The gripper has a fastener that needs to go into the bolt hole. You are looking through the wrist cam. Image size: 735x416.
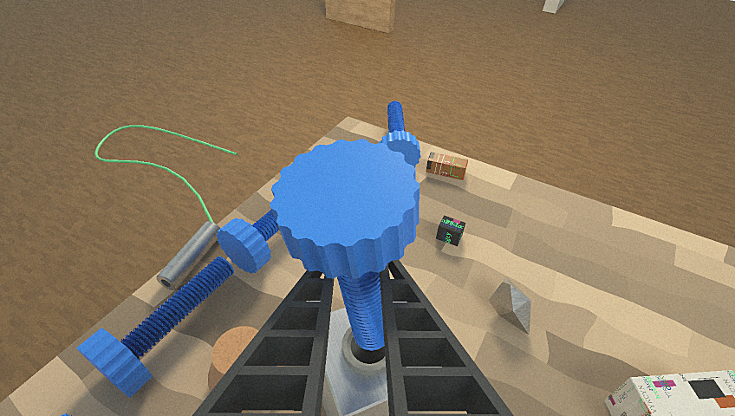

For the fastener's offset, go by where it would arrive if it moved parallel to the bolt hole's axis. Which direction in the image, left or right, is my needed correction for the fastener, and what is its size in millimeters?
Left, 1.1 mm

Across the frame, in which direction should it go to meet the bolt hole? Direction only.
left

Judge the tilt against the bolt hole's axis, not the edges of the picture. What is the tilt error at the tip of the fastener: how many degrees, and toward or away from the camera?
4.9° away from the camera

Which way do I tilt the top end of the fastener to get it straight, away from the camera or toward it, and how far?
Away from the camera, 4.9 degrees

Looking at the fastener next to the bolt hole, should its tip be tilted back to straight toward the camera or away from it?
Its tip should be tilted back toward the camera.

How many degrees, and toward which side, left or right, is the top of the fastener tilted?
6.5 degrees, left

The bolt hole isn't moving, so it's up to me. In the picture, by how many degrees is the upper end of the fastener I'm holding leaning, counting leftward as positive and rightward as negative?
6.5°

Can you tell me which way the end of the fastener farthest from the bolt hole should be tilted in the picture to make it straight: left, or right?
Right
